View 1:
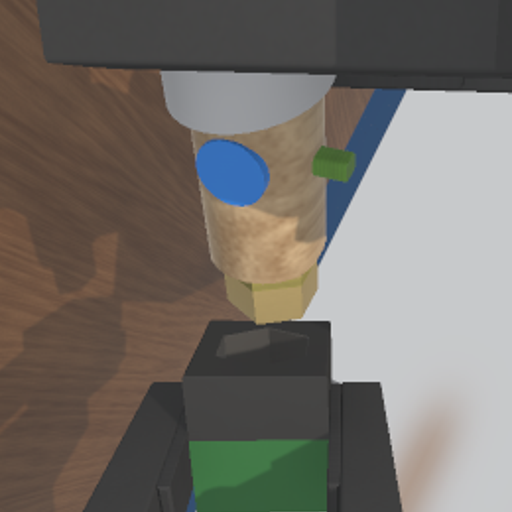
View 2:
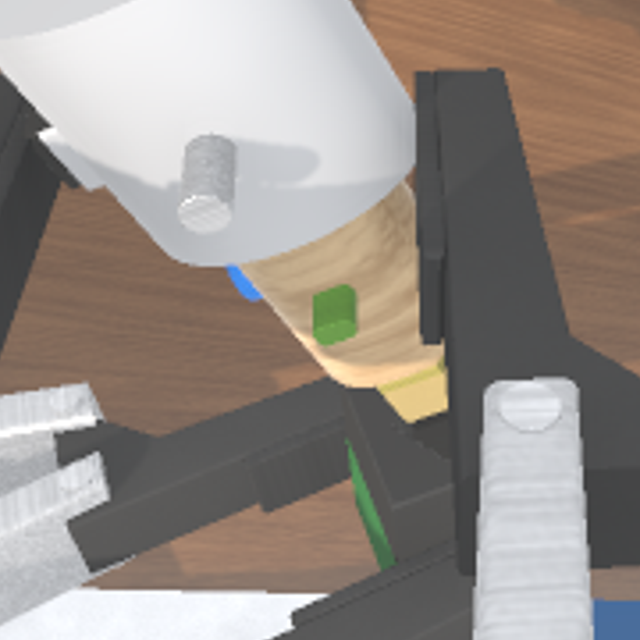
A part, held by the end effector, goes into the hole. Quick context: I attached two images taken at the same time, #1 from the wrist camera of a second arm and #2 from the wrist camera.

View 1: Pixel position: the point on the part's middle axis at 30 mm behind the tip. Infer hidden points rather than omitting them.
[260, 134]

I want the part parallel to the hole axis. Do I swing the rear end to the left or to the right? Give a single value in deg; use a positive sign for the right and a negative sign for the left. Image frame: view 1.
+2

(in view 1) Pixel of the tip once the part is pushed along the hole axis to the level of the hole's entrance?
[276, 354]

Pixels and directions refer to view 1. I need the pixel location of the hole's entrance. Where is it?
[263, 345]

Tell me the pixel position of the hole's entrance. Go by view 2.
[458, 404]

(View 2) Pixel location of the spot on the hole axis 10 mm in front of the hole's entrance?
[454, 350]

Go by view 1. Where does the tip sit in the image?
[273, 297]

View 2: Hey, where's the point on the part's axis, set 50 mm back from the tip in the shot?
[235, 107]

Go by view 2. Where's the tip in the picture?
[433, 370]

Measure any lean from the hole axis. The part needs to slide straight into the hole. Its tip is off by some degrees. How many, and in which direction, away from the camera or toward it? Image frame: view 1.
22 degrees, away from the camera.

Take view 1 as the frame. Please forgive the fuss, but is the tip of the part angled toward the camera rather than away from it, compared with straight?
No

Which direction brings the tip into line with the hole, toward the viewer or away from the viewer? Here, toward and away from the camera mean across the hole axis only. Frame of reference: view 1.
away

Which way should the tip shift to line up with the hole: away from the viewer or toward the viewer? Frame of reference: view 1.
away

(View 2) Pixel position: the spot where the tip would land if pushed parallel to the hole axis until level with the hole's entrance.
[438, 428]

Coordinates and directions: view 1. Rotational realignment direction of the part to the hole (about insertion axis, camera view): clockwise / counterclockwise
counterclockwise

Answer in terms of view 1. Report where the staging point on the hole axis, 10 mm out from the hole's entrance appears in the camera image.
[260, 293]

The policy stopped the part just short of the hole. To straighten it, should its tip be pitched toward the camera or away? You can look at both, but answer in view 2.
Its tip should be pitched toward the camera.

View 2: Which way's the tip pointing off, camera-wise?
Away from the camera.

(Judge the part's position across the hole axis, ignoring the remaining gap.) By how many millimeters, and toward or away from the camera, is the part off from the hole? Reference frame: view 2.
4 mm toward the camera.

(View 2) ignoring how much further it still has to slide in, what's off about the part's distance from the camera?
it's too close
